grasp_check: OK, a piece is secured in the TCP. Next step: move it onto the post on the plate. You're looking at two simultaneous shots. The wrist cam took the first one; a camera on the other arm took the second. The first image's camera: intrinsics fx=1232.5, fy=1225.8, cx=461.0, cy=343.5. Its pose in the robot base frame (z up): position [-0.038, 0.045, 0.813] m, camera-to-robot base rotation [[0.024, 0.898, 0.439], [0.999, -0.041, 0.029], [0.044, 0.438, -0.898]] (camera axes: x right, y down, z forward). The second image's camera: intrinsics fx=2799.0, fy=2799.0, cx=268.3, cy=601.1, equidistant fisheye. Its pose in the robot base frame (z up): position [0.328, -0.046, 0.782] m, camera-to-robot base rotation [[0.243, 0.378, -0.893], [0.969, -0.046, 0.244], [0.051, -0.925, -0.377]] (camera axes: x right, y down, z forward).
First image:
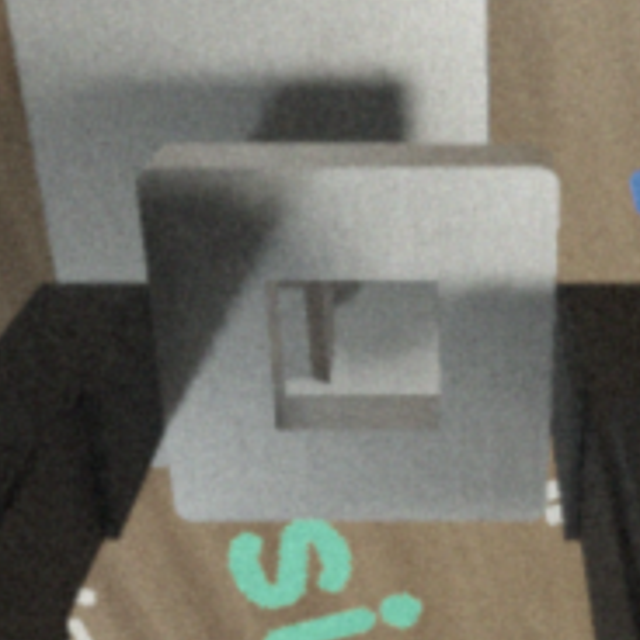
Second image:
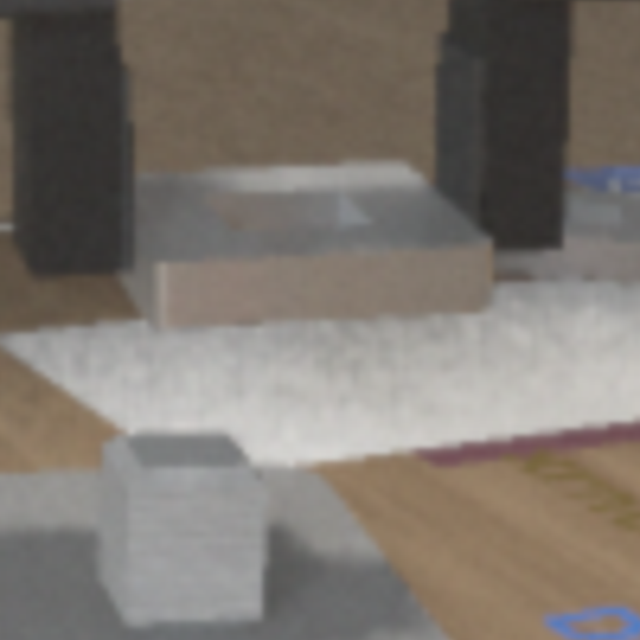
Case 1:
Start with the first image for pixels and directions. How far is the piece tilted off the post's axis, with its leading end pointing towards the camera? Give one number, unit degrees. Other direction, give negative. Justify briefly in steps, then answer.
If it were straight, the piece would be seen about 25° from end-on
It's seen about 26° from end-on
Its rear end leans 26 - 25 = 1° away from the camera, so its leading end points towards the camera
So: 1
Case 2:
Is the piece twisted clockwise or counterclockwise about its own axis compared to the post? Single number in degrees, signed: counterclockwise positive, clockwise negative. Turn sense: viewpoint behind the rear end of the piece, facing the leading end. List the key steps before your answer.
Across its leading end, its midline runs from (173, 323) to (547, 323)
Matched to the post, that would run from (173, 327) to (547, 319)
So it's rolled about 1° clockwise
So: -1
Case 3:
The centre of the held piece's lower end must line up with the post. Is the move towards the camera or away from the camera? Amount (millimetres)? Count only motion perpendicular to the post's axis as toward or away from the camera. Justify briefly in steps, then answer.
The first image: leading end at (360, 323), post at (257, 336)
The second image: leading end at (285, 273), post at (184, 449)
Let g be the gap along the axis, d the offset away from the first image's camera, and s the offset to the right in the first image
s ≈ 11.3 mm
In the first image it looks -3.8 mm out along the axis: 0.44 g + 0.89 d - 0.07 s = -3.8
In the second image it looks 21.5 mm out along the axis: 0.94 g - 0.33 d = 21.5
Solving: g = 18.5 mm, d = -12.5 mm
So: 12.5 mm away
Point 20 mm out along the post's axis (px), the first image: (238, 415)
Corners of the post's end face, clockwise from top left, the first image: (200, 292), (303, 288), (311, 378), (212, 382)
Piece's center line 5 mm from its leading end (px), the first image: (356, 344)
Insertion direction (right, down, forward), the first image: [-0.04, -0.44, 0.90]
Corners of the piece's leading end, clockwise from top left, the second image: (93, 238), (402, 222), (494, 312), (151, 332)
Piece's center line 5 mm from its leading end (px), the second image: (286, 232)
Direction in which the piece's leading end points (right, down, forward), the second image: [-0.01, 0.92, 0.39]
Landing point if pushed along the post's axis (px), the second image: (277, 419)
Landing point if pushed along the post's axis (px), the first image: (364, 259)
